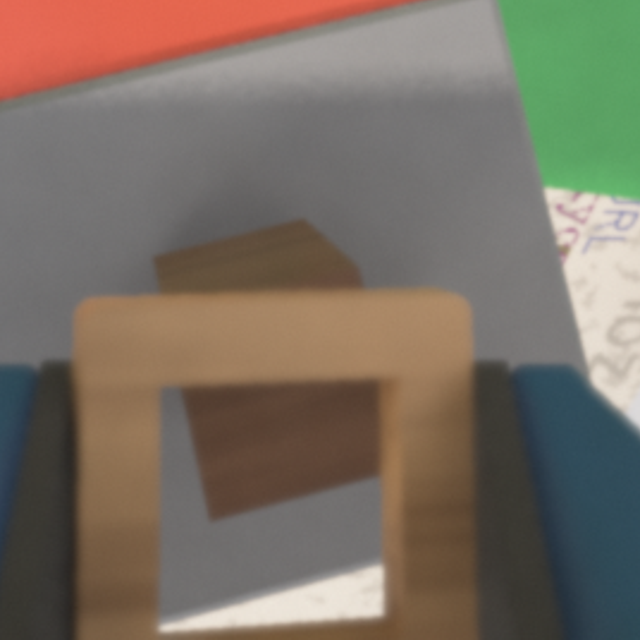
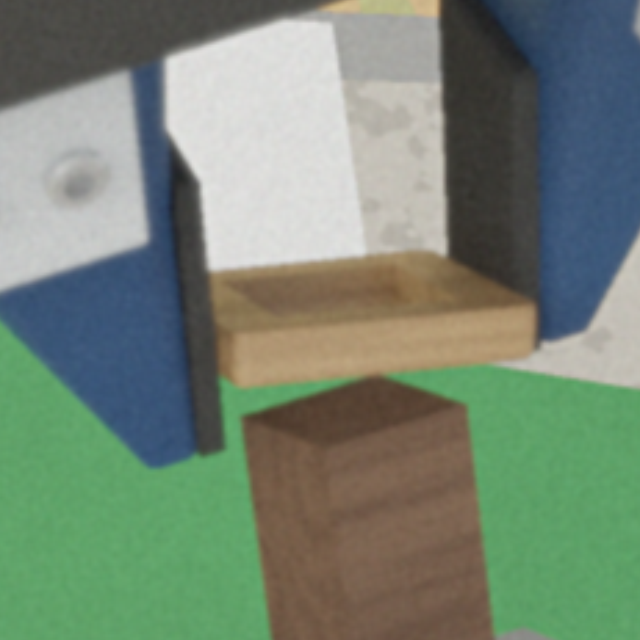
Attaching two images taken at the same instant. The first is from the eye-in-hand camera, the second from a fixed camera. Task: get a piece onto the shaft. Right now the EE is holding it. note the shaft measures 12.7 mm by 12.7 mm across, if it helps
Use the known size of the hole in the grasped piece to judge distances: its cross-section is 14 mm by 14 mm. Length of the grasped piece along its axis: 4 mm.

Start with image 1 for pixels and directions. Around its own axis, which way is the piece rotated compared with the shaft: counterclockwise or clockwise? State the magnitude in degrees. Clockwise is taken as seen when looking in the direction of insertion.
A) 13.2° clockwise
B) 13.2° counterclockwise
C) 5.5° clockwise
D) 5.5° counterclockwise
A
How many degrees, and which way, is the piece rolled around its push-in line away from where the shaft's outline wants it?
13.2° clockwise.
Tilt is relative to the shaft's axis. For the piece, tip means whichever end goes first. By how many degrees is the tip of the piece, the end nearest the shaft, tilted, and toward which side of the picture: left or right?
7.4° to the left
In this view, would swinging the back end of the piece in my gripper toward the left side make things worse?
No
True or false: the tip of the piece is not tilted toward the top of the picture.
True
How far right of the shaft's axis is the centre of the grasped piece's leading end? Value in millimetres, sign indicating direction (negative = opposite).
-2
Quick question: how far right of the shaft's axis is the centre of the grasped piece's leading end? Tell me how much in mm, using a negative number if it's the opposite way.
-2
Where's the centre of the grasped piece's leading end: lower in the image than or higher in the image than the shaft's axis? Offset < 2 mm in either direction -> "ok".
lower
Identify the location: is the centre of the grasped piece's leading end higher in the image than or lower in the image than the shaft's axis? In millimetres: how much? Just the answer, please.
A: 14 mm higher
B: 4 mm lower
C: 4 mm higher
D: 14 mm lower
B
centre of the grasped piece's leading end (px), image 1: (266, 496)
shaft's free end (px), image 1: (285, 392)
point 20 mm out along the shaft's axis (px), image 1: (323, 467)
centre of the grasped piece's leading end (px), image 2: (336, 342)
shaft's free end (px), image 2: (351, 409)
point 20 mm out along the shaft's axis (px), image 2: (320, 166)
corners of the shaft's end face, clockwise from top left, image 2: (239, 415), (376, 372), (467, 403), (325, 448)
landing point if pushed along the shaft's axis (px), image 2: (347, 429)
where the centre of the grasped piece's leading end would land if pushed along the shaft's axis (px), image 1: (256, 467)
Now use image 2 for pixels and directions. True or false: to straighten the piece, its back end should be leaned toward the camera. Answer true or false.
true
